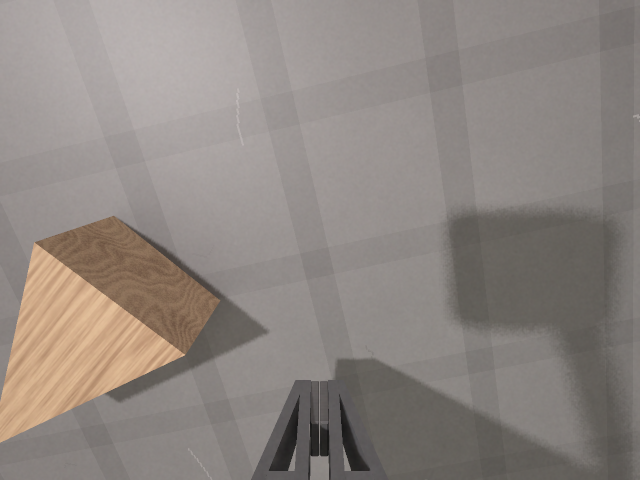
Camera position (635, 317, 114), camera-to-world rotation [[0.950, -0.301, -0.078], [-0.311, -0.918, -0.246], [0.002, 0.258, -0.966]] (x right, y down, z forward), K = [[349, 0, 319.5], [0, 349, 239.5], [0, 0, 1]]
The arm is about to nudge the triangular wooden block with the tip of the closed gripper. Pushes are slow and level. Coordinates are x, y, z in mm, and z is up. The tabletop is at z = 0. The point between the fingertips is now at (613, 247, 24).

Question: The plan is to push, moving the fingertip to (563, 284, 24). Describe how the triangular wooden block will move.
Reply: It slides, and turns counterclockwise by about 25° (seen from above).

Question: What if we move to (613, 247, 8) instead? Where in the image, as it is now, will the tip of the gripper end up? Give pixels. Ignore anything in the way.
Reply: (319, 364)

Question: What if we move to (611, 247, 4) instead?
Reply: (316, 358)
